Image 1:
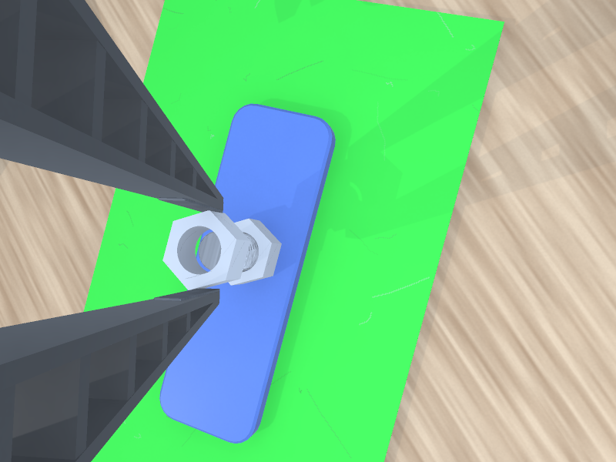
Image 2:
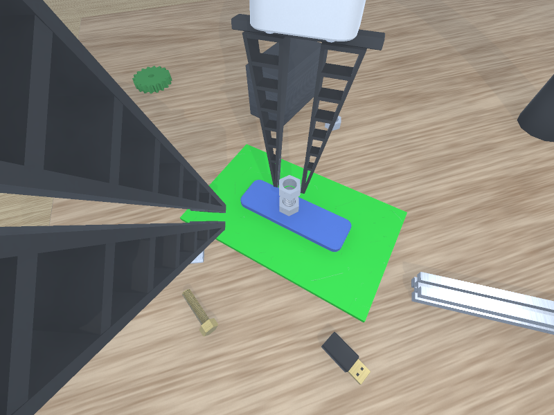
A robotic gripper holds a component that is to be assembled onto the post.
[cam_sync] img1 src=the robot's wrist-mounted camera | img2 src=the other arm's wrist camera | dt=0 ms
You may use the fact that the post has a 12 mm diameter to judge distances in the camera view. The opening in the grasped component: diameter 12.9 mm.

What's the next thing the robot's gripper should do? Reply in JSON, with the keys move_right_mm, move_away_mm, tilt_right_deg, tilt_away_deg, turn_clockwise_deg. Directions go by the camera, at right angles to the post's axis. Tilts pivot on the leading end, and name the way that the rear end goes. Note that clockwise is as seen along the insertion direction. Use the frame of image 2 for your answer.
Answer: {"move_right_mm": 0.2, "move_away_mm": 0.1, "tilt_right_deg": 0, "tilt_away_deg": 0, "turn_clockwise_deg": 0}
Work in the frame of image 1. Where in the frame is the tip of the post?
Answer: [216, 251]
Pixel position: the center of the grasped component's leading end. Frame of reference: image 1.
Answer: [215, 250]
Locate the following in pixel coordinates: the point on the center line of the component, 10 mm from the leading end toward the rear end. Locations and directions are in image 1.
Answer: [199, 250]
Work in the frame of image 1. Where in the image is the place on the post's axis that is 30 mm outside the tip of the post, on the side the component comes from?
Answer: [158, 249]
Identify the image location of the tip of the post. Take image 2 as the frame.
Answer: [289, 191]
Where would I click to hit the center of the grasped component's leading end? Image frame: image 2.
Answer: [289, 191]
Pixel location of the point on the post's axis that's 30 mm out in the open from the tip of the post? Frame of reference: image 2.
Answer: [290, 169]
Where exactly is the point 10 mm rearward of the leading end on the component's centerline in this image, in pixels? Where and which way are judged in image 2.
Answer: [289, 184]
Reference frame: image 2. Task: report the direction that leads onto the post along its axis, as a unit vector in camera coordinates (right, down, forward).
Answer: [0.01, 0.55, 0.84]
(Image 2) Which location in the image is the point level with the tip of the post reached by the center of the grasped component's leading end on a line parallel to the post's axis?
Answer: [289, 191]
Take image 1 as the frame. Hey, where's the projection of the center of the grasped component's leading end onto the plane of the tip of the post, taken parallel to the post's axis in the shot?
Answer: [215, 250]
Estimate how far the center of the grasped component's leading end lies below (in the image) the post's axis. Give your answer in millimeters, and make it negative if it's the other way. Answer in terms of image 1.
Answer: -0.1
